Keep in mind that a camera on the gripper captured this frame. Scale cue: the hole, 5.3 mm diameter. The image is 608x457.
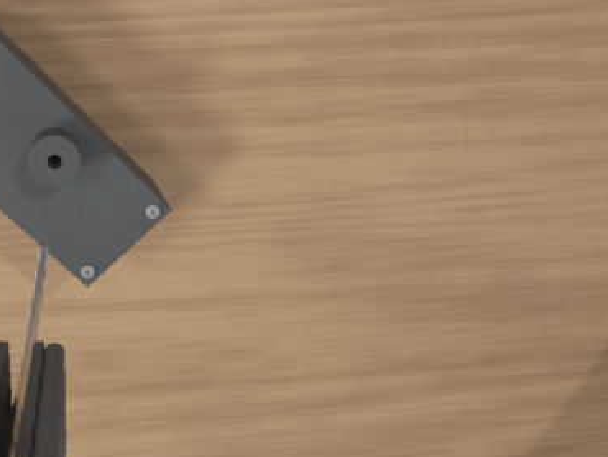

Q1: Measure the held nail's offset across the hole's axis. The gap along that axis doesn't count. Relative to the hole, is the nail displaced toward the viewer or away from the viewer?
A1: Away from the viewer
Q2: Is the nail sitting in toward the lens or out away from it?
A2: out
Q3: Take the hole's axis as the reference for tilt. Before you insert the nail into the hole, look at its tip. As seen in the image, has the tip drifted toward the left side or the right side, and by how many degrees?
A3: The right side, 3 degrees
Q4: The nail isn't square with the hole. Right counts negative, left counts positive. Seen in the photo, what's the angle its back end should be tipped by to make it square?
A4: -3°
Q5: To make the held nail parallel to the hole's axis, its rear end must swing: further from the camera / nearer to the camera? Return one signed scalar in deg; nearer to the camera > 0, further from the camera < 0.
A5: 1
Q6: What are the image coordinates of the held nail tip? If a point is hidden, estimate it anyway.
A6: [45, 244]
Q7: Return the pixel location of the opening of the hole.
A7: [54, 161]
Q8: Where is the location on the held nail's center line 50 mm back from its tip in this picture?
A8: [26, 365]
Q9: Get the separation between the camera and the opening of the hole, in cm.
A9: 16.8 cm
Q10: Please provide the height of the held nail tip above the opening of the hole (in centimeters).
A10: 3.19 cm
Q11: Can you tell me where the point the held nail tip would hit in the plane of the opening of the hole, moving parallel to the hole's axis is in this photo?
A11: [47, 204]
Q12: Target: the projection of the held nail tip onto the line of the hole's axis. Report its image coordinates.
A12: [53, 193]
